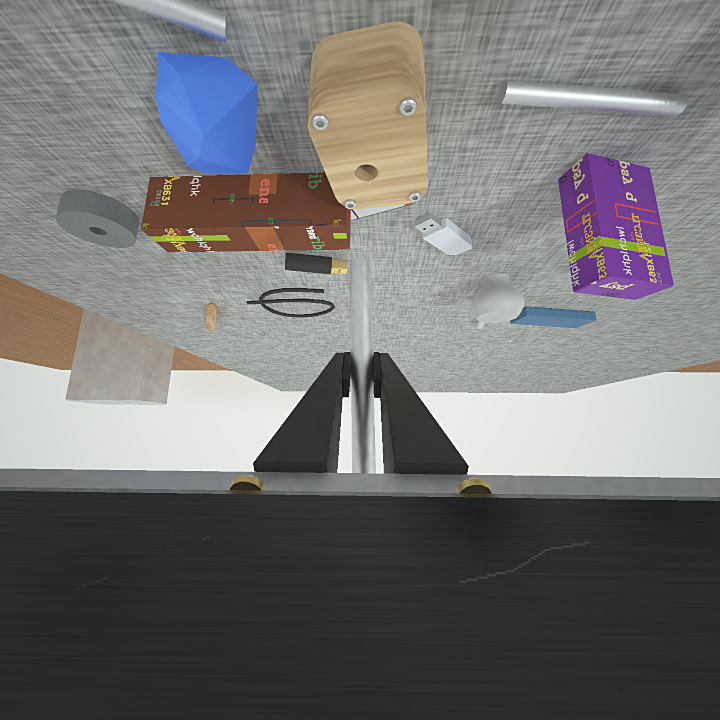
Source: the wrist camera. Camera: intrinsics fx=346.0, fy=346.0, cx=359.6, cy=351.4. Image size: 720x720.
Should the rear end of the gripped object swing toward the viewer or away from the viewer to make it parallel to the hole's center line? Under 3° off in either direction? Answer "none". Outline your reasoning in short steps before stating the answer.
If it were straight, the gripped object would be seen about 62° from end-on
It's seen about 63° from end-on
Its rear end leans 63 - 62 = 1° away from the viewer, so its tip points toward the viewer
Answer: none
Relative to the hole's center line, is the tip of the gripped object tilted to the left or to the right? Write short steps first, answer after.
Tip at (359, 262)
50 mm back along its center line: (362, 411)
If it were straight, that would be at (357, 411)
The difference has a component of 5.2 px to the right
At about 3.26 px/mm, that's 5.2 / 3.26 = 1.6 mm
Its rear end leans asin(1.6 / 50) = 2° that way, so its tip points to the left
Answer: Left
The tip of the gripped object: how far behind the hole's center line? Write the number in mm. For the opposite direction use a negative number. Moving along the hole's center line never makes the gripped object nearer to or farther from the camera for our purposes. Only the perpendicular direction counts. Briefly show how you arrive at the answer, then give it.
Tip at (359, 262), hole at (366, 174)
Gap along the axis ≈ 43.6 mm
Pushed straight in, it lands at (361, 153)
Its miss has a component of 21.0 px toward the viewer
Scale that way ≈ 1.97 px/mm
Offset = 21.0 / 1.97 = 10.7 mm
Answer: -10.7
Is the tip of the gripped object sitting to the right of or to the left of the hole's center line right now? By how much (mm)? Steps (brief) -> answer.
Tip at (359, 262), hole at (366, 174)
Gap along the axis ≈ 43.6 mm
Pushed straight in, it lands at (361, 153)
Its miss has a component of 5.4 px to the left
Scale that way ≈ 2.61 px/mm
Offset = 5.4 / 2.61 = 2.1 mm
Answer: Left, 2.1 mm
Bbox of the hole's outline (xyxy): [354, 165, 377, 182]
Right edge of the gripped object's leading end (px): (370, 261)
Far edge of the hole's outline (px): (366, 182)
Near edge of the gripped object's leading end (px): (359, 257)
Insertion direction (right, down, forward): [0.01, -0.97, 0.23]
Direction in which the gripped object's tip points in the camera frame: [-0.02, -0.98, 0.22]
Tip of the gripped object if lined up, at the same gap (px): (365, 275)
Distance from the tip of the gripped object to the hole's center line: 10.9 mm
